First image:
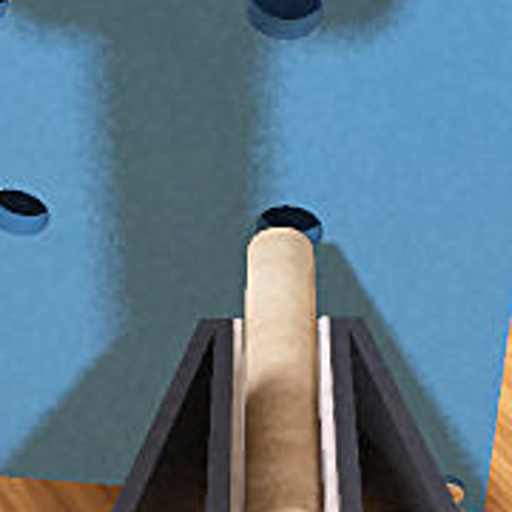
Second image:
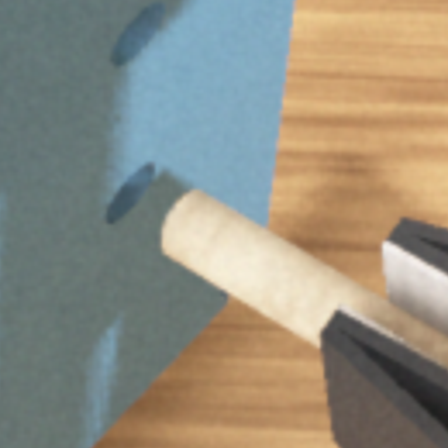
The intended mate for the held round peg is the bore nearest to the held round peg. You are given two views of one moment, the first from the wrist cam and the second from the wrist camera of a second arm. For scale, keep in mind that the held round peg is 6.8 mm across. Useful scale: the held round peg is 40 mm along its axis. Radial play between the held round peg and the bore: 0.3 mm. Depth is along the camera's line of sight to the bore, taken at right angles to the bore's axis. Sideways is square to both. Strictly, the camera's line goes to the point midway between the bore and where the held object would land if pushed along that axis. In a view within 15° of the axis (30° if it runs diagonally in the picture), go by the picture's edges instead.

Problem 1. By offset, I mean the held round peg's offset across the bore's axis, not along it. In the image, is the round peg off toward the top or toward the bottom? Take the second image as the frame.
Top
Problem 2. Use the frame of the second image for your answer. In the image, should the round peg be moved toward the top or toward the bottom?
Bottom
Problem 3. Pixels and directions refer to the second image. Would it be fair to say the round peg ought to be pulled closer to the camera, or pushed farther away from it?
pushed
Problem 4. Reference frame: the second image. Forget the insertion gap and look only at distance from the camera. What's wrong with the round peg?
Too close to the camera.
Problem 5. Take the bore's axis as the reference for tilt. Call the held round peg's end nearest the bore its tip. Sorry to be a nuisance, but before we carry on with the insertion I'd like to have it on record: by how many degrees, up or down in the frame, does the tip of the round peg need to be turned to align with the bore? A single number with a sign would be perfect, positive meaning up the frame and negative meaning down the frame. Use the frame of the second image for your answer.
+10°
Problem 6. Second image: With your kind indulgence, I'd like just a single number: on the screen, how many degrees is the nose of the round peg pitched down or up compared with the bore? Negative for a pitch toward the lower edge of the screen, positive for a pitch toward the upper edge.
-10°
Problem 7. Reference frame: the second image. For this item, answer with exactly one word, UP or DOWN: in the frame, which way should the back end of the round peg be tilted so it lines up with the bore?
DOWN
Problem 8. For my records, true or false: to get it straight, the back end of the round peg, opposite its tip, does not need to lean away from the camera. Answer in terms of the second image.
False
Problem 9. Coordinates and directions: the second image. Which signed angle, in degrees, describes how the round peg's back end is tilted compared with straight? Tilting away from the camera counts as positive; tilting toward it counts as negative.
-8°
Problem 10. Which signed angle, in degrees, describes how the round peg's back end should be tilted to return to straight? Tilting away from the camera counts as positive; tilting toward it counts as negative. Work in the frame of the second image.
+8°
